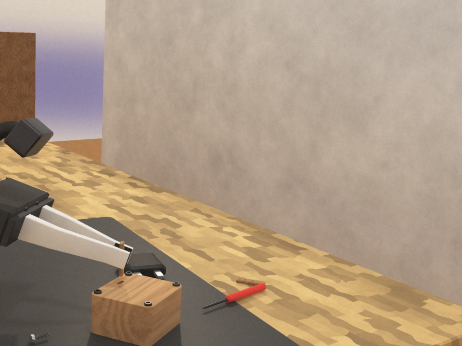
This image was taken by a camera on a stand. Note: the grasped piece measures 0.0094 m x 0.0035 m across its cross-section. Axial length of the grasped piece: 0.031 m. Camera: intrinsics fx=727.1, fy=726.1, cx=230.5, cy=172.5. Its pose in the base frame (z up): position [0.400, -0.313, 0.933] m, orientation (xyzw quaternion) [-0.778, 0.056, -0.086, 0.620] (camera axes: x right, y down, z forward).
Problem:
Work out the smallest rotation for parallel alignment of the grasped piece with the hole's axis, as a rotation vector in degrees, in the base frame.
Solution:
[2, 1, 0]
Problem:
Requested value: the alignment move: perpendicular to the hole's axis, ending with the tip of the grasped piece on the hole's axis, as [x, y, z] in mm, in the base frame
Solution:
[-0.8, 0.8, 0.0]
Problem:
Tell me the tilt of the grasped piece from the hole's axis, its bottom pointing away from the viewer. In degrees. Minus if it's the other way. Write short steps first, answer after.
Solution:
If it were straight, the grasped piece would be seen about 69° from end-on
It's seen about 71° from end-on
Its tail end leans 71 - 69 = 2° away from the viewer, so its bottom points toward the viewer
So: -2
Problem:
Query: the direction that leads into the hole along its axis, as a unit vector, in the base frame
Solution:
[0.00, 0.00, -1.00]
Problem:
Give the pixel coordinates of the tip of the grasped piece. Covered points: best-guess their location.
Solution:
(121, 275)
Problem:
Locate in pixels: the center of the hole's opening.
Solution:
(120, 282)
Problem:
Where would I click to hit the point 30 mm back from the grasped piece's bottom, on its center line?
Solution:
(121, 243)
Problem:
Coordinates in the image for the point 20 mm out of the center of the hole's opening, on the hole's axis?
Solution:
(121, 261)
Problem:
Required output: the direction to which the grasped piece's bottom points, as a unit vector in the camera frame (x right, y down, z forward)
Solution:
[-0.04, 0.98, 0.19]
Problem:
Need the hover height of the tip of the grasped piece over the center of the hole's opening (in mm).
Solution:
7.6 mm
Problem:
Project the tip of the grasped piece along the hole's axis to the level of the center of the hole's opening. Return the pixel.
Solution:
(121, 282)
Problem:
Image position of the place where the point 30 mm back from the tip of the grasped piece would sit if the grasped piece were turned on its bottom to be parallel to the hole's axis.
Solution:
(122, 243)
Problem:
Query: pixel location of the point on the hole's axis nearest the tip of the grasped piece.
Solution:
(120, 274)
